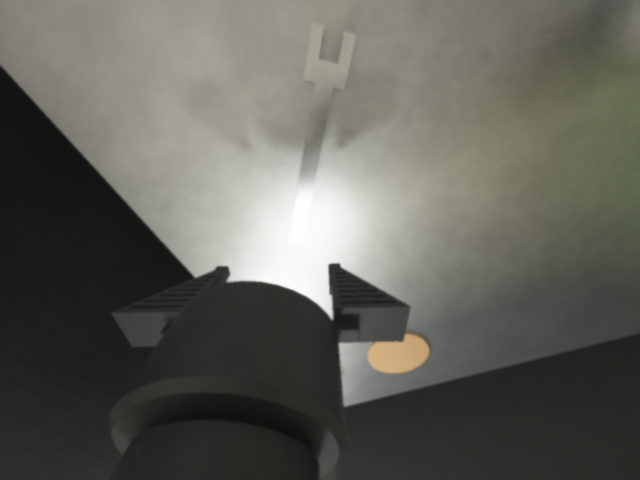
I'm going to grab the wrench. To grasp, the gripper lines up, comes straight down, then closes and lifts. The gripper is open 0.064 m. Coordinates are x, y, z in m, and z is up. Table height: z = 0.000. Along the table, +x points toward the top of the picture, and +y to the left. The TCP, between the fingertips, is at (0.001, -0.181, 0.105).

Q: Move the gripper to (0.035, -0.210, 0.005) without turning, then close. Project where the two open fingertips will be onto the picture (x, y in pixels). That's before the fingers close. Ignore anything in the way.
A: (288, 179) and (355, 177)

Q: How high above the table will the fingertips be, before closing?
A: 0.005 m

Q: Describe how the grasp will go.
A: It's held firmly, and lifts cleanly.
